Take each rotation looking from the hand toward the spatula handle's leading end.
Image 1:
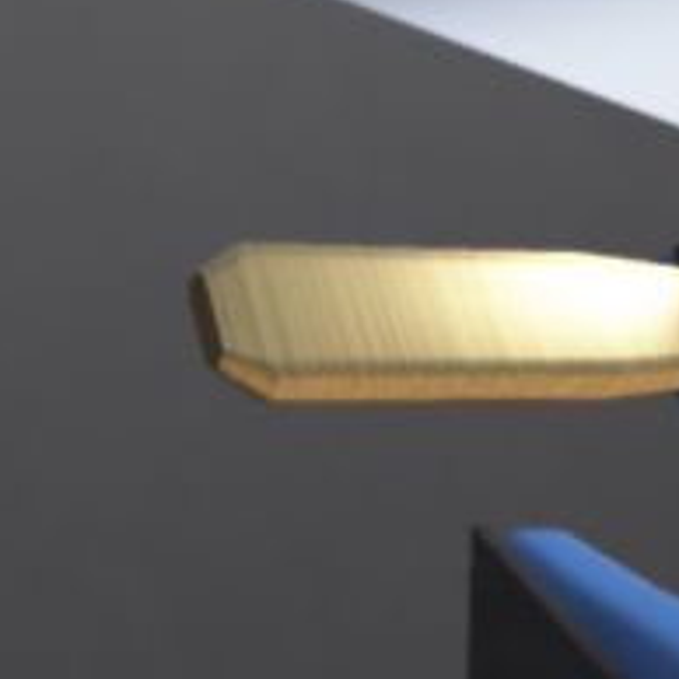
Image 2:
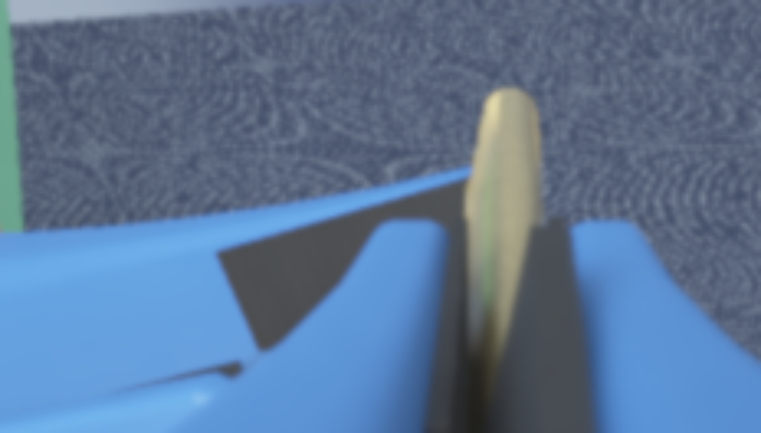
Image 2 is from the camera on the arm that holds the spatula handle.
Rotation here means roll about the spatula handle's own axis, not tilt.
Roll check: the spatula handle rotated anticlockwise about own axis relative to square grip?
no
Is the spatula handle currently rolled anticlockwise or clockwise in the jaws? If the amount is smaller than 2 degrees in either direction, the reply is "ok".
clockwise
